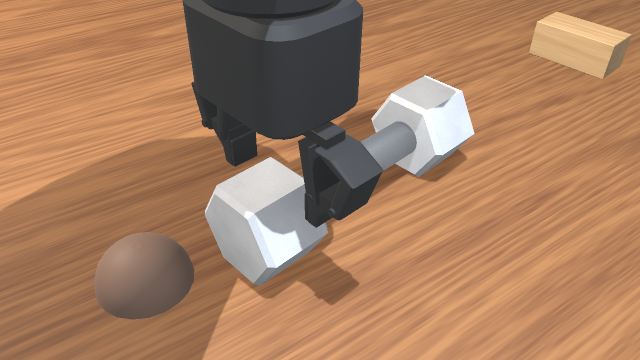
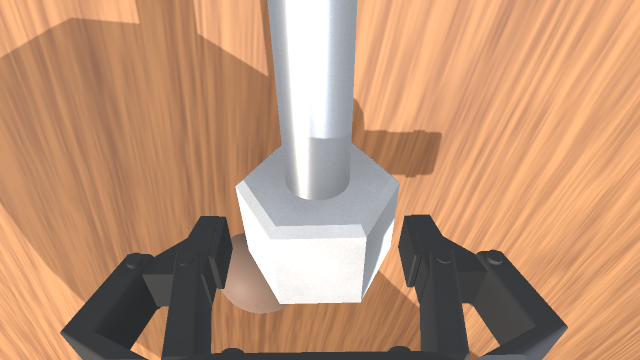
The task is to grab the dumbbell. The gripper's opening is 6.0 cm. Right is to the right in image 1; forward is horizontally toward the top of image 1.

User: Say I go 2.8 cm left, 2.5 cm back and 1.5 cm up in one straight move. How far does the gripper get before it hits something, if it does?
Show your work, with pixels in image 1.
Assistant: Path of the gripper's tip: (279, 185) to (218, 192)
Height above the table: 4.5 cm to 6.0 cm
Nothing is in the way.
Answer: All the way
